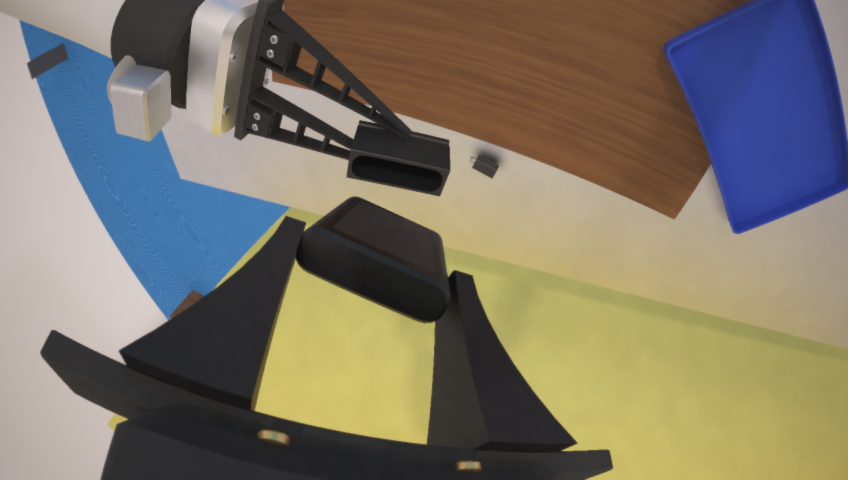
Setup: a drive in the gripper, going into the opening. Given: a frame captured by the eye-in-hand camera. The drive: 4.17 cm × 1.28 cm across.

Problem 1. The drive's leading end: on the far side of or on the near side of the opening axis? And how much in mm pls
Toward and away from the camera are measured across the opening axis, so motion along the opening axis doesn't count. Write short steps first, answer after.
Leading end at (391, 228), opening at (397, 174)
Gap along the axis ≈ 36.3 mm
Pushed straight in, it lands at (398, 169)
Its miss has a component of 4.6 px to the near side
Scale that way ≈ 1.67 px/mm
Offset = 4.6 / 1.67 = 2.8 mm
Answer: Near side, 2.8 mm
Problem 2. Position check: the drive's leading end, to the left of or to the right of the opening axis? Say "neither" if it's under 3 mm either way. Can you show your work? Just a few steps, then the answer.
Leading end at (391, 228), opening at (397, 174)
Gap along the axis ≈ 36.3 mm
Pushed straight in, it lands at (398, 169)
Its miss has a component of 0.8 px right
Scale that way ≈ 2.18 px/mm
Offset = 0.8 / 2.18 = 0.4 mm
Answer: neither
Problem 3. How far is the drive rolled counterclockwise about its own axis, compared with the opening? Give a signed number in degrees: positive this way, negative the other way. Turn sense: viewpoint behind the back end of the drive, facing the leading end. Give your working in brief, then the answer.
Across its leading end, its midline runs from (345, 207) to (436, 249)
Matched to the opening, that would run from (343, 215) to (439, 241)
So it's rolled about 10° clockwise
Answer: -10
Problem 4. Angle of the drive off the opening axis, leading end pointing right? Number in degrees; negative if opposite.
+4
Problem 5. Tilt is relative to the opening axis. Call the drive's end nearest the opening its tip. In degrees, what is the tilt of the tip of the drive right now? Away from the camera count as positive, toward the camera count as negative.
+35°
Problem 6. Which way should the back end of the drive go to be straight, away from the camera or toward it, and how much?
Away from the camera, 35 degrees.
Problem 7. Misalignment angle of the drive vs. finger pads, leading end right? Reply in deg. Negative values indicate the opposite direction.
+12
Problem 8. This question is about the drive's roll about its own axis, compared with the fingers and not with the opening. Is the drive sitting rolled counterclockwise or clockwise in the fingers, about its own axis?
Clockwise
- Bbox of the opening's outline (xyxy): [351, 155, 442, 191]
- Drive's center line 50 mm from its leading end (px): (373, 272)
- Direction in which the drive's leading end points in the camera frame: [0.01, -0.26, 0.97]
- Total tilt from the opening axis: 35°
